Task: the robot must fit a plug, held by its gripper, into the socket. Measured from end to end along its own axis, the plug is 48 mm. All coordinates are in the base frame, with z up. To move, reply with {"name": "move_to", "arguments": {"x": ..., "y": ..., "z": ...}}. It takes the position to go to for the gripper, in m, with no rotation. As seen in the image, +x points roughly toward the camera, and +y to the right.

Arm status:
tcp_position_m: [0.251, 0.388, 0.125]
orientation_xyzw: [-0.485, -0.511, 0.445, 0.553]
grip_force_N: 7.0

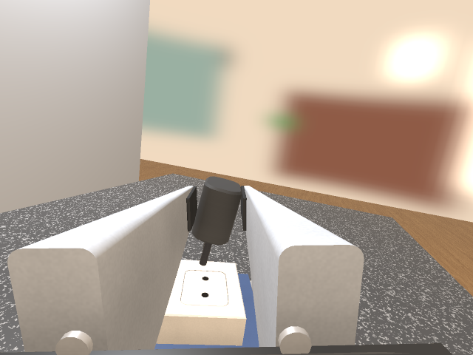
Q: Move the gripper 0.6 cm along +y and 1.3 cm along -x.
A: {"name": "move_to", "arguments": {"x": 0.238, "y": 0.394, "z": 0.125}}
